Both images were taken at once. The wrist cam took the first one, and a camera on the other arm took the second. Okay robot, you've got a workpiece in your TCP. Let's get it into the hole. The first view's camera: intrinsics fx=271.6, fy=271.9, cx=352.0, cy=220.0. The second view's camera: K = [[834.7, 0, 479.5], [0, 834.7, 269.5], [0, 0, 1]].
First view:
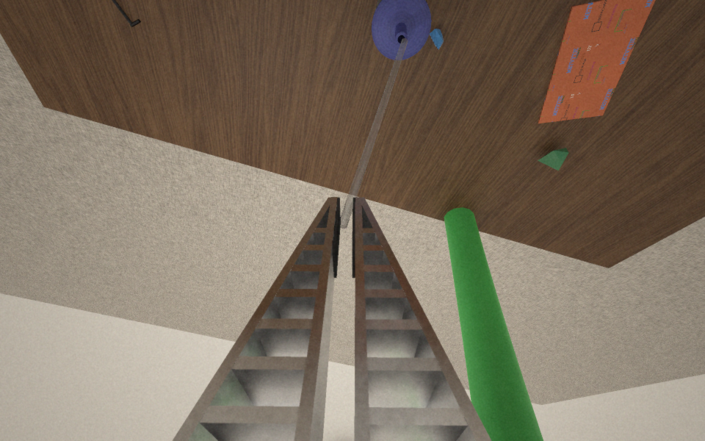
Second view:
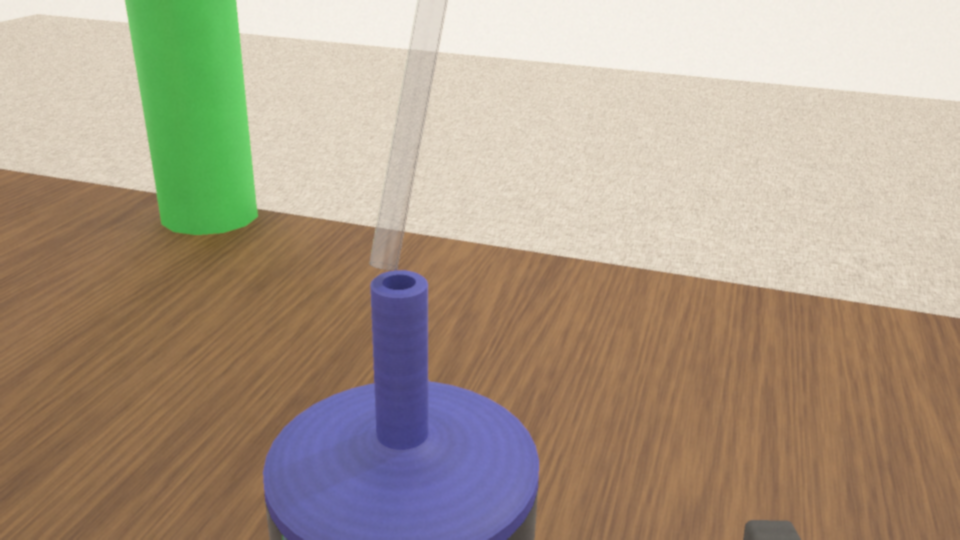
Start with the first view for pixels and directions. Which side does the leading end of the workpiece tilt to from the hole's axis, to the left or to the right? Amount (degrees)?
10 degrees right

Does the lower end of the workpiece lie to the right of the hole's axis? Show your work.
Leading end at (404, 41), hole at (401, 39)
Gap along the axis ≈ 2.5 mm
Pushed straight in, it lands at (404, 40)
Its miss has a component of 3.5 px to the right
Scale that way ≈ 1.32 px/mm
Offset = 3.5 / 1.32 = 2.7 mm
So: yes

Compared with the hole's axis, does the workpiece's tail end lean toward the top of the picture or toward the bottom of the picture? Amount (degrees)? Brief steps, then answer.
Leading end at (404, 41)
50 mm back along its center line: (390, 82)
If it were straight, that would be at (406, 63)
The difference has a component of 21.6 px toward the bottom of the picture
At about 1.65 px/mm, that's 21.6 / 1.65 = 13.1 mm
Its tail end leans asin(13.1 / 50) = 15° that way, so its leading end points toward the top of the picture
So: 15 degrees down

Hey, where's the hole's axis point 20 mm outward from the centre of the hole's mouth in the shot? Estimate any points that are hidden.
(401, 46)

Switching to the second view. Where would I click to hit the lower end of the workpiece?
(383, 266)

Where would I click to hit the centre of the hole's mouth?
(399, 282)

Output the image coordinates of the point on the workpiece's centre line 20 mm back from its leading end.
(405, 145)

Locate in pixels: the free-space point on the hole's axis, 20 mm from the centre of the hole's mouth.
(396, 167)

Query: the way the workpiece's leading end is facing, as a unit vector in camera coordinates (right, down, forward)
[-0.20, 0.96, 0.20]

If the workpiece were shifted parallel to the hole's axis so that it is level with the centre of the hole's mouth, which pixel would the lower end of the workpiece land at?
(383, 279)

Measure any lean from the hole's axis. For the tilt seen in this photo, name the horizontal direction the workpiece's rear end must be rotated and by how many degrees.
Left, 12°

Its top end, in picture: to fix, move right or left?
left
